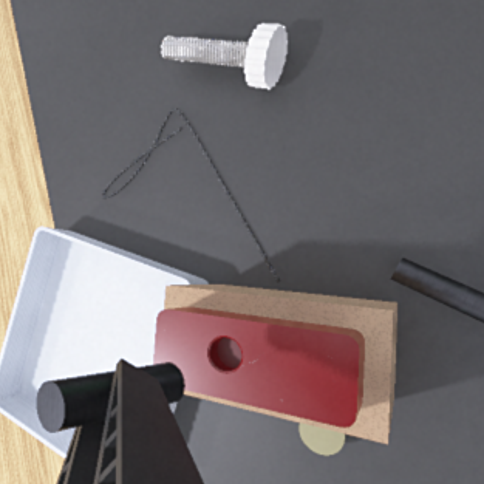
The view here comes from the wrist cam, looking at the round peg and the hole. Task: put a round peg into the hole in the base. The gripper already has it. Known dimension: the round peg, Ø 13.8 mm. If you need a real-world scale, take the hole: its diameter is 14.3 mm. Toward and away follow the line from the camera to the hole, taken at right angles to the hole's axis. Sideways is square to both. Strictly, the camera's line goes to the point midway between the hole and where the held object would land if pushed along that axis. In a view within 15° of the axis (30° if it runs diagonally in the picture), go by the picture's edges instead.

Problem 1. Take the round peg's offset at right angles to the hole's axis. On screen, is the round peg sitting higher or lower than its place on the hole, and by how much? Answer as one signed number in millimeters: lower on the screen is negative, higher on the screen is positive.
-2 mm
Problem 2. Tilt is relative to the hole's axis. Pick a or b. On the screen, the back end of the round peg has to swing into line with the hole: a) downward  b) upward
a
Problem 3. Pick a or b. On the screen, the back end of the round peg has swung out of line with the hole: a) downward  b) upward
b
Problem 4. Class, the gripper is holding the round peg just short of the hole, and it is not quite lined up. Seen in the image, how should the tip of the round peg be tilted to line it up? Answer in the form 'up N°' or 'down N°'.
up 7°
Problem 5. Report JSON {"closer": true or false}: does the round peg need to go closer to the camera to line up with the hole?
{"closer": true}
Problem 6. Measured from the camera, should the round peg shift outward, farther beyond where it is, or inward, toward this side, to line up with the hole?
Inward
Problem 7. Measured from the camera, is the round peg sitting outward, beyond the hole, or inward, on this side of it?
Outward
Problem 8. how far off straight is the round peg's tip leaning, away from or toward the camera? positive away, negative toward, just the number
-14°
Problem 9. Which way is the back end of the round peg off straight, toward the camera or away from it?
Away from the camera, by 14°.
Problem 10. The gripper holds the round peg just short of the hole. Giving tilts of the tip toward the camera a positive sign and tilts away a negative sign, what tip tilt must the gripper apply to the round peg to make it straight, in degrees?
-14°
